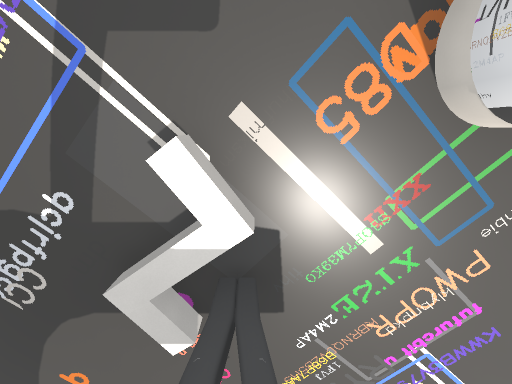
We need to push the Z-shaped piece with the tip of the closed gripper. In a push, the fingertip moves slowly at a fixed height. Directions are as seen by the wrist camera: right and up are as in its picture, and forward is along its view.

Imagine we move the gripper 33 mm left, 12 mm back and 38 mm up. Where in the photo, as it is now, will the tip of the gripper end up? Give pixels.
[167, 218]

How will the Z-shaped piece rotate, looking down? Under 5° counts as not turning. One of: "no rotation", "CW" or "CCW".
CCW
